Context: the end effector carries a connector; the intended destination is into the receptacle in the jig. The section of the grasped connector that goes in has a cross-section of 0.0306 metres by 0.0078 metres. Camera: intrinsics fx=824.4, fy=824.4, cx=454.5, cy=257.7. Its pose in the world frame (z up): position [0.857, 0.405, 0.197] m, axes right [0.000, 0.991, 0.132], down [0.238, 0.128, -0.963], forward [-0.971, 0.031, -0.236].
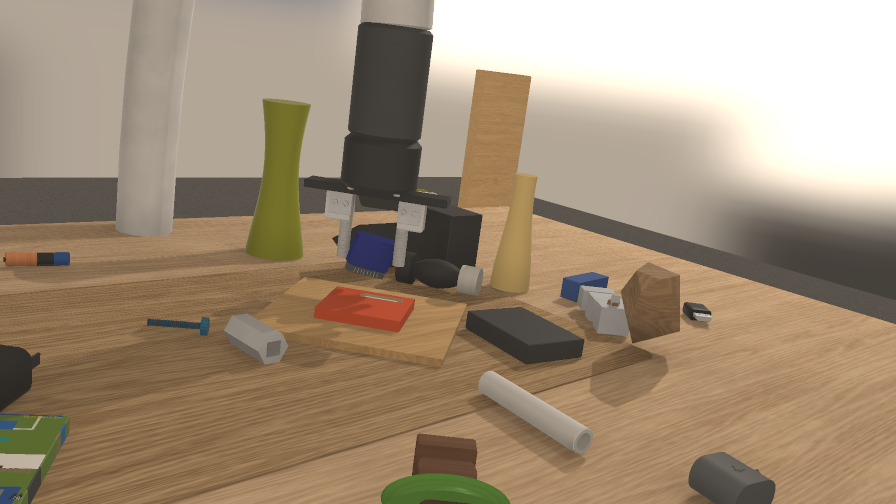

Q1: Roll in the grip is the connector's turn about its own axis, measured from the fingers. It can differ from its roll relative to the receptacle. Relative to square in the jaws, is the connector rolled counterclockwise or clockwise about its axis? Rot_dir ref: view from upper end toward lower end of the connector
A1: counterclockwise

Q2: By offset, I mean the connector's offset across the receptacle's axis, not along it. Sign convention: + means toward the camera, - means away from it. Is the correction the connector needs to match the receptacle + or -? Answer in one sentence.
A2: The correction is +.

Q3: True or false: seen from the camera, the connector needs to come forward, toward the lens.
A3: True

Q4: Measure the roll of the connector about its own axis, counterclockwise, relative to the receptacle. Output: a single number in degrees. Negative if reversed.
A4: 28.0

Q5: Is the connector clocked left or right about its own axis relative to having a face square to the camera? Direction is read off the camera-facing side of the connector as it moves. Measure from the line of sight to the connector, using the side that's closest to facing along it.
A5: right

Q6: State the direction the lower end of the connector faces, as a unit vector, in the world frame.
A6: [-0.03, -0.24, -0.97]

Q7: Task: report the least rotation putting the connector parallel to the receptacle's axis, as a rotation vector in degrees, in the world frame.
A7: [14, -2, 0]

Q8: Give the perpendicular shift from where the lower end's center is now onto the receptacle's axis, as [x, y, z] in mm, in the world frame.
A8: [7.2, 16.0, 0.0]

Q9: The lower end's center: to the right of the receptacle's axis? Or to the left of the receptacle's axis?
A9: left

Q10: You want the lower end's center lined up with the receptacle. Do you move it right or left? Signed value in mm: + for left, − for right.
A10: -15.5
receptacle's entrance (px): [381, 297]
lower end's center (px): [363, 273]
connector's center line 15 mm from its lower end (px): [370, 255]
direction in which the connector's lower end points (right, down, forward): [-0.37, 0.89, 0.25]
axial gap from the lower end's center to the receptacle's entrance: 15.4 mm
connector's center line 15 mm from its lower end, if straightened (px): [365, 254]
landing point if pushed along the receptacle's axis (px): [361, 292]
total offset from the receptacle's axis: 17.5 mm
